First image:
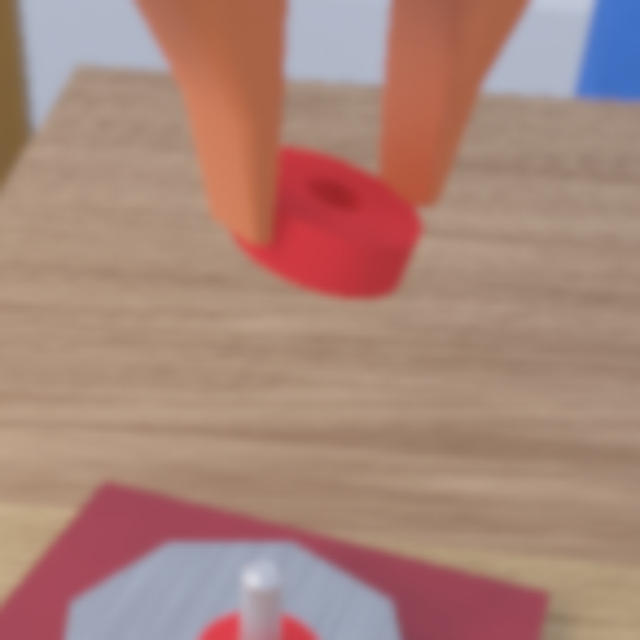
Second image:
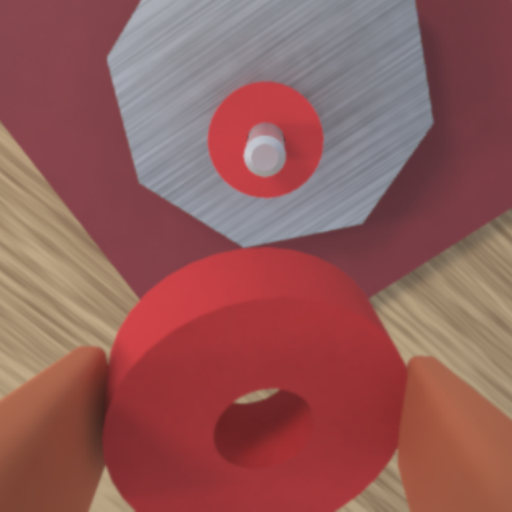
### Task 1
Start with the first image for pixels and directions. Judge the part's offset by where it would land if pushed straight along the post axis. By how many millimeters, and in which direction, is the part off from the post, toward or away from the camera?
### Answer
11.1 mm toward the camera
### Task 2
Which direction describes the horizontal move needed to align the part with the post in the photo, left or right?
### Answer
Left
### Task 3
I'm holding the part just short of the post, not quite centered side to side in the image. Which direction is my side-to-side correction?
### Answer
Leftward.
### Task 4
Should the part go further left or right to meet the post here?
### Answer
left
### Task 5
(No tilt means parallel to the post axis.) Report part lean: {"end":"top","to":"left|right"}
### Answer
{"end":"top","to":"right"}
